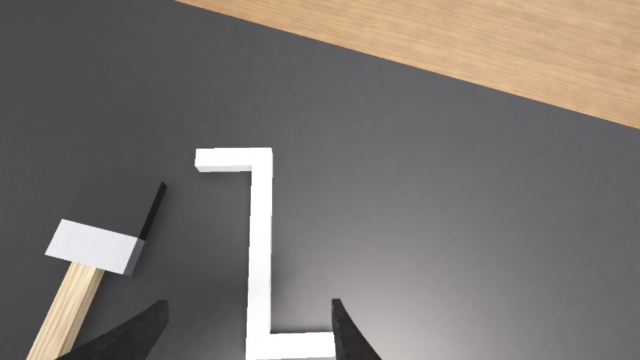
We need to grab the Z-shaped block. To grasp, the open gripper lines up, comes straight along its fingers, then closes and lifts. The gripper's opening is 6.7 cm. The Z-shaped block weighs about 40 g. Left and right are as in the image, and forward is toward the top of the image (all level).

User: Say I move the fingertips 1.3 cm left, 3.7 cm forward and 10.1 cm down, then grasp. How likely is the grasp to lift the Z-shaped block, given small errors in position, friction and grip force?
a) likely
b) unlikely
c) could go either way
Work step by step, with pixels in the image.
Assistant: Open fingertips: [207, 256] and [303, 255]
Their height above the table: 1.6 cm
Way in: clear.
Between the pads: nothing. They close 0.1 cm short of it.
Answer: b

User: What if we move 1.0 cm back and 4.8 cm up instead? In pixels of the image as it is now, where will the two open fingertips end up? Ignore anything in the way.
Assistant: [103, 348] and [342, 344]
